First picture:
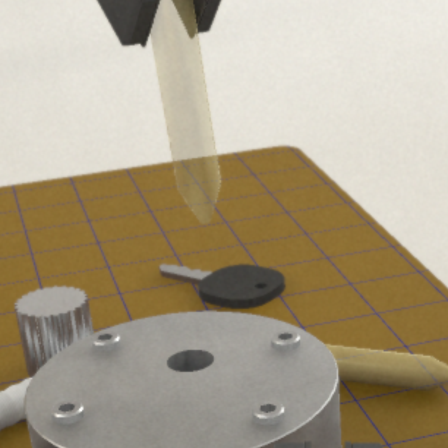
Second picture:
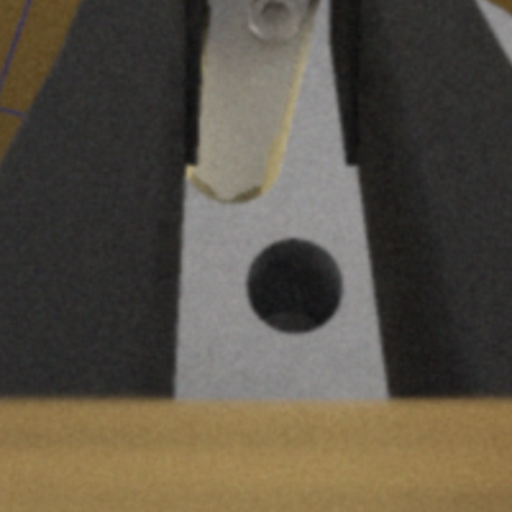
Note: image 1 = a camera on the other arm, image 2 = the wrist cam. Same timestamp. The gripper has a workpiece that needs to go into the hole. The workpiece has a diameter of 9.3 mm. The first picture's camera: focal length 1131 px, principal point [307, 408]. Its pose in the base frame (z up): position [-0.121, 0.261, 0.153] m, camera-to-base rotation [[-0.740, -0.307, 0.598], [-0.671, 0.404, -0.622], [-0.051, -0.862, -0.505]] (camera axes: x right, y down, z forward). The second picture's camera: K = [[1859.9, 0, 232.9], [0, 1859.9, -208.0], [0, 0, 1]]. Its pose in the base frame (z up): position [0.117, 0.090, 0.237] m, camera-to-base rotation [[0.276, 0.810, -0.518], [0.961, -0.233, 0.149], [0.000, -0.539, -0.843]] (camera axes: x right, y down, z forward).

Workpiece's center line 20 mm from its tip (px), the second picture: [240, 105]
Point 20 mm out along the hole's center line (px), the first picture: [180, 279]
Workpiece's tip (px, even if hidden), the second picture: [226, 188]
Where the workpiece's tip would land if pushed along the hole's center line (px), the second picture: [227, 290]
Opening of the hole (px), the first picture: [190, 360]
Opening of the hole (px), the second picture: [294, 285]

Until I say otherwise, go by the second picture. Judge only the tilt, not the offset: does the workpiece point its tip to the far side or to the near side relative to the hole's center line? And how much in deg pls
1° to the near side
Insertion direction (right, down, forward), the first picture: [0.05, 0.86, 0.51]

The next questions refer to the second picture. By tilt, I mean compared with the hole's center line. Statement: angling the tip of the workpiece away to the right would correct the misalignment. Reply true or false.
true

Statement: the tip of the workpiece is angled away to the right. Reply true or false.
false

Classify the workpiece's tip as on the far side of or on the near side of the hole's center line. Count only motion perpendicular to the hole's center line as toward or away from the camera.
Near side

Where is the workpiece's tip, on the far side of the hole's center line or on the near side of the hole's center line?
Near side
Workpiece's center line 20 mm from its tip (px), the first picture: [190, 131]
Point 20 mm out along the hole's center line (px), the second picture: [300, 223]
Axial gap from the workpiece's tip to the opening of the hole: 31 mm
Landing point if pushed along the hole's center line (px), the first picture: [218, 350]
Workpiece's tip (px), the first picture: [205, 221]
